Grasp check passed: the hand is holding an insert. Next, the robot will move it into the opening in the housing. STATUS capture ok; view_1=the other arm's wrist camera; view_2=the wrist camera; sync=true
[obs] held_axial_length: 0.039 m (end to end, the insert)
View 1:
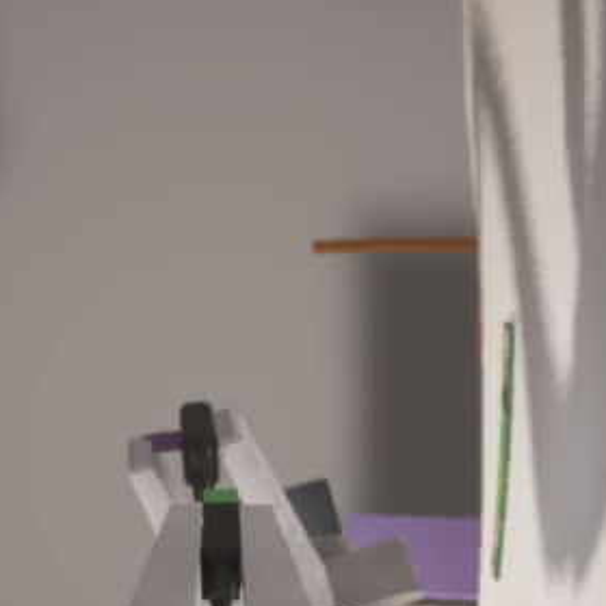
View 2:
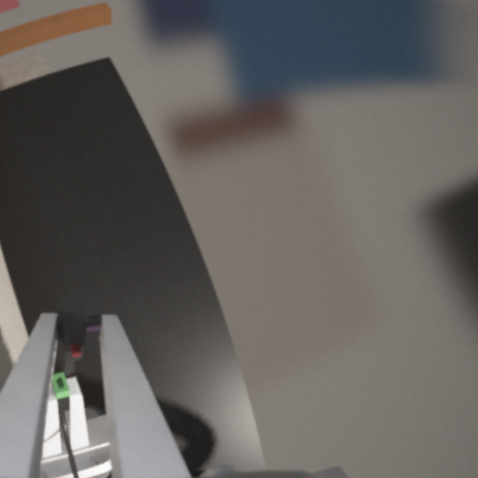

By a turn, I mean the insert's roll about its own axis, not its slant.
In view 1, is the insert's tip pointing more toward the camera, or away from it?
Toward
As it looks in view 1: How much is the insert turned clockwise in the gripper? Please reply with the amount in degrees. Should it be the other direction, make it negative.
15
